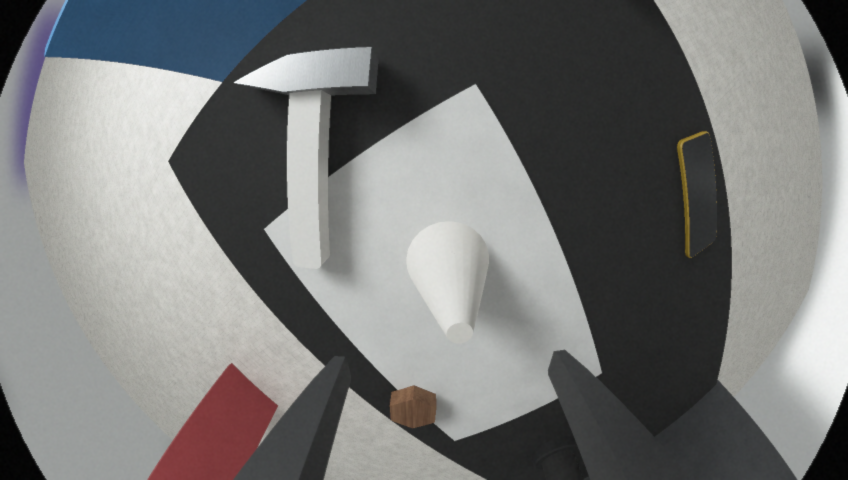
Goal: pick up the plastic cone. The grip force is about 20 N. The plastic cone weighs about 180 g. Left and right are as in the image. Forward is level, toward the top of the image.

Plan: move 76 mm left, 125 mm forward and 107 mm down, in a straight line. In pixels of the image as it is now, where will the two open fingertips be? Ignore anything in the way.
(282, 120) and (404, 106)

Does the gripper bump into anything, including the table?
No.

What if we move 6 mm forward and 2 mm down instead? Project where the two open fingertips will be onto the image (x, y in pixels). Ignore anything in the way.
(348, 354) and (552, 348)

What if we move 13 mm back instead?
(353, 385) and (544, 379)

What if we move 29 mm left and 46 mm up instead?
(254, 431) and (515, 450)

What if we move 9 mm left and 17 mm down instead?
(340, 343) and (524, 341)

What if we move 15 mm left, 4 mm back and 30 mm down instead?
(337, 333) and (506, 333)

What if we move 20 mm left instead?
(310, 362) and (512, 365)

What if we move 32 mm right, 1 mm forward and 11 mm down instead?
(417, 354) and (594, 339)

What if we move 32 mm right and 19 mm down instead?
(419, 344) and (588, 332)
